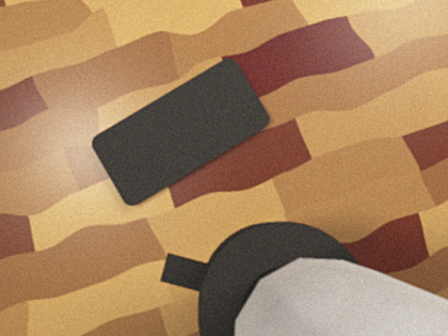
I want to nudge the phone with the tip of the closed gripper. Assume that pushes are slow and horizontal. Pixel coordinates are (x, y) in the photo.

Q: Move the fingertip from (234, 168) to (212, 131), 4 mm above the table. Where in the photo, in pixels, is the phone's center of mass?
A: (181, 131)

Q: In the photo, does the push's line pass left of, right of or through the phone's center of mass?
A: Right of it

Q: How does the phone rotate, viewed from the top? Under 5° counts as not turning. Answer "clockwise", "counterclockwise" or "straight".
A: counterclockwise
